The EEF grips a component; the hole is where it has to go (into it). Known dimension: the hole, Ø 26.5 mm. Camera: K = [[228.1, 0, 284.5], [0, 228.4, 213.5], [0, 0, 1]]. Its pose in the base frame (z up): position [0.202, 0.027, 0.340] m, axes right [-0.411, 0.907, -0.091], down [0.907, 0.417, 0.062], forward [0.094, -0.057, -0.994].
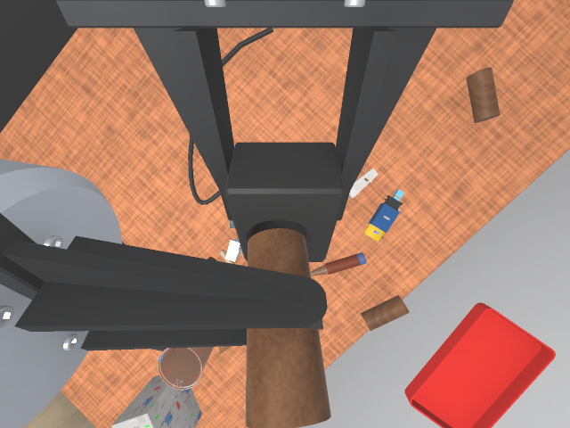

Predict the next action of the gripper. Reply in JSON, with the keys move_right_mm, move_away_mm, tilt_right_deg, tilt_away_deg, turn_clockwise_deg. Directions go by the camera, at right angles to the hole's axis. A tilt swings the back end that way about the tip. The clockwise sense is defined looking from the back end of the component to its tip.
{"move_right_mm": 0.9, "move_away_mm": 2.1, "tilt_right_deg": -5, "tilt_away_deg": -4, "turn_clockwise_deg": 0}
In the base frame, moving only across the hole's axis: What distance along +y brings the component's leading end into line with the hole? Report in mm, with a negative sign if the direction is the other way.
+1.2
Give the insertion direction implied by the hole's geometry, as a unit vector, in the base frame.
[-0.66, -0.36, -0.66]
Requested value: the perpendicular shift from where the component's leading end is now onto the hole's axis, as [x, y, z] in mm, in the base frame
[1.0, 1.2, -1.6]
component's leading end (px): (276, 243)
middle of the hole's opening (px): (278, 239)
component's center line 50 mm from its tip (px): (286, 382)
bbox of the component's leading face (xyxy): [247, 228, 305, 255]
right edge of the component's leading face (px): (305, 241)
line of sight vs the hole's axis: 58 degrees
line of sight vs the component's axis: 63 degrees
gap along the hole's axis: 3.4 mm
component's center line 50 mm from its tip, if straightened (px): (273, 383)
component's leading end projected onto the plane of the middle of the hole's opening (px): (277, 236)
